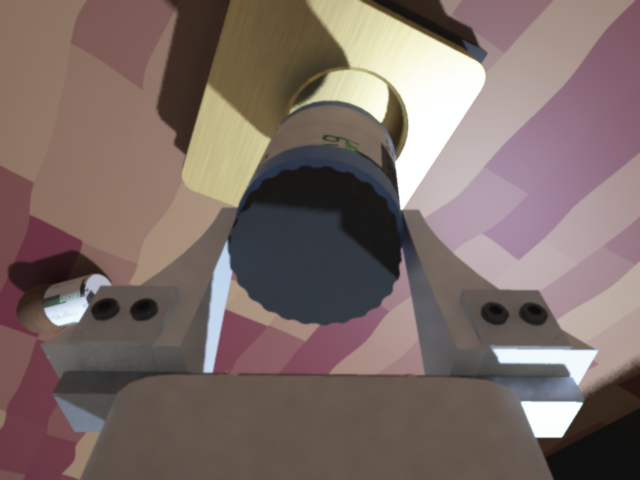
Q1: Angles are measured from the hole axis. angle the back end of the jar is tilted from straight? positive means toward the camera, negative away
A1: +2.1°
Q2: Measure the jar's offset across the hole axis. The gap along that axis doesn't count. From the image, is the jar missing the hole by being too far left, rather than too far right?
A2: Yes
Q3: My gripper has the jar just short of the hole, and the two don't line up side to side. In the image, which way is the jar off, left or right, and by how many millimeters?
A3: Left, 7 mm
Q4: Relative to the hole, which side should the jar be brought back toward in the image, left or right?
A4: Right
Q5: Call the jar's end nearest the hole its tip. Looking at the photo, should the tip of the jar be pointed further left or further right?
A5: It should be pointed further left.
